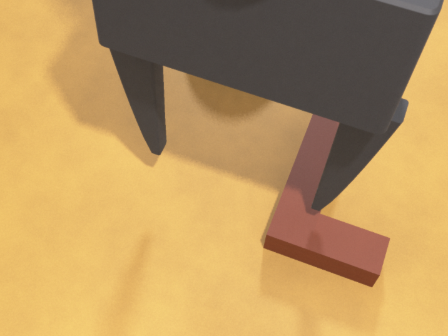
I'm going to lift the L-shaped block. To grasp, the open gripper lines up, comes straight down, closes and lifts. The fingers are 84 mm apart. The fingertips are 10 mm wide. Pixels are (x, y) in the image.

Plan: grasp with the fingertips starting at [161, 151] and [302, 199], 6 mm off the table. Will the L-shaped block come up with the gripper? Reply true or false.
false
